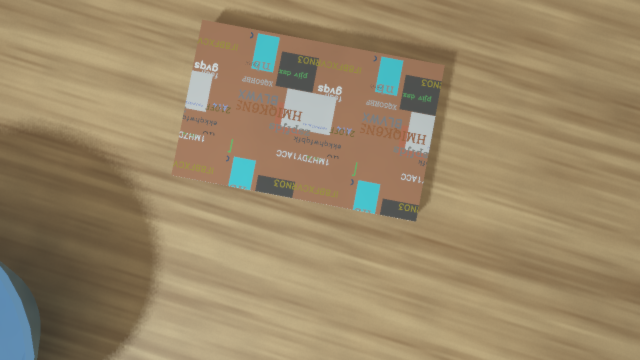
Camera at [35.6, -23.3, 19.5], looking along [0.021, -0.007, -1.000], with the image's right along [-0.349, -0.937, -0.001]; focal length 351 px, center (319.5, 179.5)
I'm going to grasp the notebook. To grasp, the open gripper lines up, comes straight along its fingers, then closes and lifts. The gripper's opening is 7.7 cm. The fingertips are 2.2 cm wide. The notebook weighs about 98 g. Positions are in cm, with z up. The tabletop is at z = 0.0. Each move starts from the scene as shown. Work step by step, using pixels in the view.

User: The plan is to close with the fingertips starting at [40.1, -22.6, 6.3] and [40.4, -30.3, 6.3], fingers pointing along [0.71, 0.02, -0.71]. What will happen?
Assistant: Open fingertips: [260, 81] and [448, 5]
Their height above the table: 6.3 cm
Way in: clear.
Between the pads: nothing. They close 6.3 cm short of it.
Answer: The fingers miss it, and close on air.

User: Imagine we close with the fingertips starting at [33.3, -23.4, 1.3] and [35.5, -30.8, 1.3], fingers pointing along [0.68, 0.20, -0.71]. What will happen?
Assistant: Open fingertips: [337, 229] and [455, 139]
Their height above the table: 1.3 cm
Way in: clear.
The fingers overlap it by 0.8 cm from their tips.
They meet a corner or a slope.
That's too steep for friction to hold.
Answer: It slips out of the fingers as they lift.
